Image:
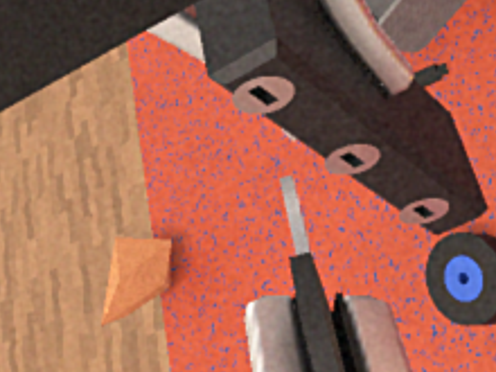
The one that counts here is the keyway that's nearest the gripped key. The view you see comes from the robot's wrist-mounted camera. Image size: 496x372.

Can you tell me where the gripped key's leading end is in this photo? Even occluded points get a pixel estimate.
(287, 180)
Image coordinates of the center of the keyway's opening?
(263, 95)
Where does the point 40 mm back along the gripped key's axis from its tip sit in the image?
(326, 348)
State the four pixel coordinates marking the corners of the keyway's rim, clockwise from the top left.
(247, 91), (259, 84), (279, 99), (267, 105)
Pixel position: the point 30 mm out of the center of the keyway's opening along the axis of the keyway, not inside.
(294, 230)
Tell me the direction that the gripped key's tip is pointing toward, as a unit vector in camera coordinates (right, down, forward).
[-0.04, -0.45, 0.89]
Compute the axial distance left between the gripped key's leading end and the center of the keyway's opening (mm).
18.8 mm
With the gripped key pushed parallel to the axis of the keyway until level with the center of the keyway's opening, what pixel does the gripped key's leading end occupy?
(268, 99)
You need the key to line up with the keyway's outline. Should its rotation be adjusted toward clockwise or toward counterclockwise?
It should be adjusted toward counterclockwise.
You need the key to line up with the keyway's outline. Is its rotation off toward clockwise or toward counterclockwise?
It's off toward clockwise.
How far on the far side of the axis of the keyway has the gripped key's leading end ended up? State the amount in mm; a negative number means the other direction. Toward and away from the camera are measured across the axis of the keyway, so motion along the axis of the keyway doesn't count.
1.9
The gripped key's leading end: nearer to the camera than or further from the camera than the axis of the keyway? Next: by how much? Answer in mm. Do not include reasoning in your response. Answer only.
Further, 1.9 mm
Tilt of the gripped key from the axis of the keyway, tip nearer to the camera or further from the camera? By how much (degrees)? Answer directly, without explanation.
Further, 21 deg
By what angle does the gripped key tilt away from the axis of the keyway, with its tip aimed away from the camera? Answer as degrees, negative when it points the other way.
21
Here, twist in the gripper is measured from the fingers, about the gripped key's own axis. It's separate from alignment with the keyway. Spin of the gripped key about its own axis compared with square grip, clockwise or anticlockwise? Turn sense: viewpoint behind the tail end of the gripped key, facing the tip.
Anticlockwise
